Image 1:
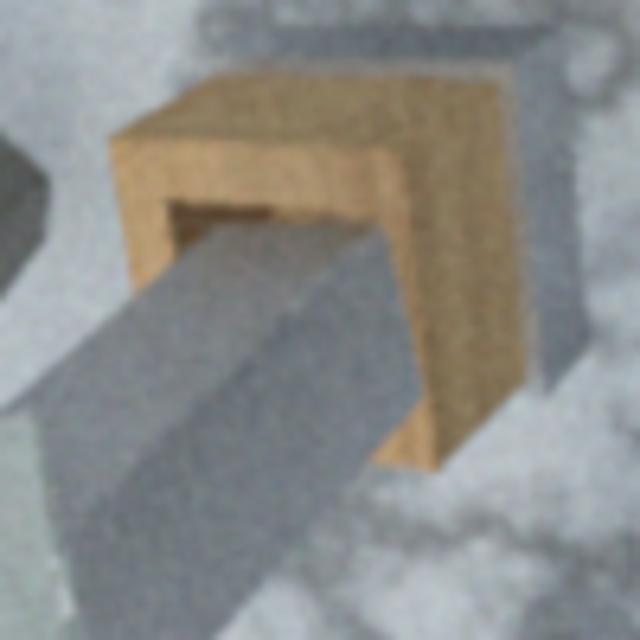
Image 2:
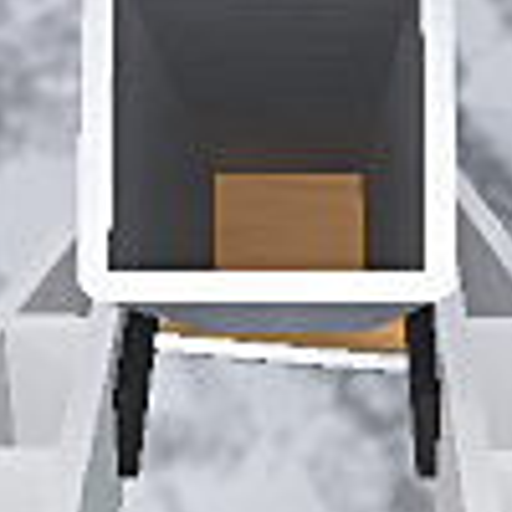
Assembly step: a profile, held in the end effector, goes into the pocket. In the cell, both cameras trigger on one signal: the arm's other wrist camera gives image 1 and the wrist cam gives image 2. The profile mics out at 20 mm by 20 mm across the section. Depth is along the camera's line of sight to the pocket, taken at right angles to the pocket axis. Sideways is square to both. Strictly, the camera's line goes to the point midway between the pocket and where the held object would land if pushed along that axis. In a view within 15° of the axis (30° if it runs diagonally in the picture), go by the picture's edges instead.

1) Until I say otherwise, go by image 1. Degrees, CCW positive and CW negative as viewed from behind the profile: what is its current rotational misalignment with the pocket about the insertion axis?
5°
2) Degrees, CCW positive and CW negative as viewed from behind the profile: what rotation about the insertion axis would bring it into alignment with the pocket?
-5°
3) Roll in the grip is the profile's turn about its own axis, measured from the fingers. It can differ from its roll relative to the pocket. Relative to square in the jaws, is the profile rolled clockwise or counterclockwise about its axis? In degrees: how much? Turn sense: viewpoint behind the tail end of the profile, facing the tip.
0°
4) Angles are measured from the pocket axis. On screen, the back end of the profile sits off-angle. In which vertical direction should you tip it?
Up
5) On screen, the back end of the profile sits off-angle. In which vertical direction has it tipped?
Down
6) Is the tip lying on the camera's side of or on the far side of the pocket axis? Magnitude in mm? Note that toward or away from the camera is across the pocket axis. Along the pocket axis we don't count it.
camera's side, 6 mm
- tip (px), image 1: (315, 314)
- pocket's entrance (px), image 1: (266, 302)
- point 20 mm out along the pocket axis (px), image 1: (161, 383)
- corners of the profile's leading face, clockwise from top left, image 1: (207, 226), (384, 220), (427, 405), (253, 400)
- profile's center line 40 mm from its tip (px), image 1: (106, 521)
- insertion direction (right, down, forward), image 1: [0.58, -0.37, 0.73]
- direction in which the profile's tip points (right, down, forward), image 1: [0.54, -0.42, 0.73]
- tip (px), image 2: (288, 246)
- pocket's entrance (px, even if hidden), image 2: (291, 189)
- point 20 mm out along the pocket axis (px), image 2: (300, 165)
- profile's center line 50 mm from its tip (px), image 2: (282, 210)
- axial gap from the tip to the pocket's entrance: 2 mm
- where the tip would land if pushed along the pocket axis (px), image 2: (287, 247)
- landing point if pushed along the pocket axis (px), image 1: (324, 306)
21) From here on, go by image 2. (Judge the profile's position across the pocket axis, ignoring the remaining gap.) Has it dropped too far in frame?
Yes
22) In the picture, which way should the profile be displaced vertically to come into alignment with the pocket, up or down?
Up
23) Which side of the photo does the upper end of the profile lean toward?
The left.
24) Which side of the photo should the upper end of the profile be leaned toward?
The right.
